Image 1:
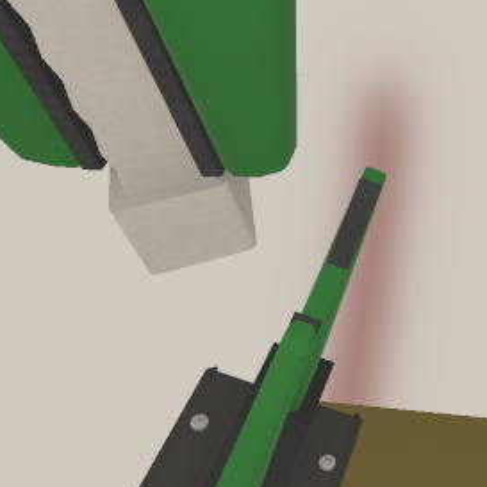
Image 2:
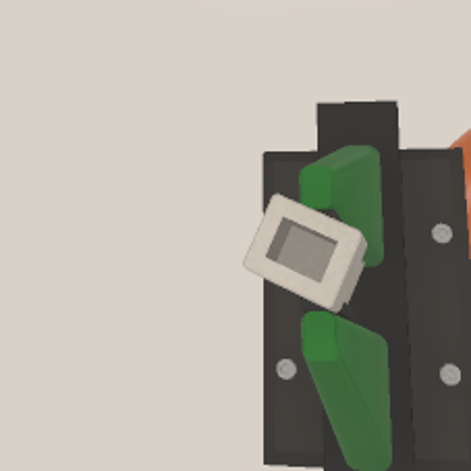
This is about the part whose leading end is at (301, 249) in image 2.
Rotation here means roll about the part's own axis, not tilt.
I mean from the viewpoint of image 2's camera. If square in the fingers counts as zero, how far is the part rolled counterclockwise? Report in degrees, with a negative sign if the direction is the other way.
-25
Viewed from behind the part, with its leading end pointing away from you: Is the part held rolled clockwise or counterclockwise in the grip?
counterclockwise
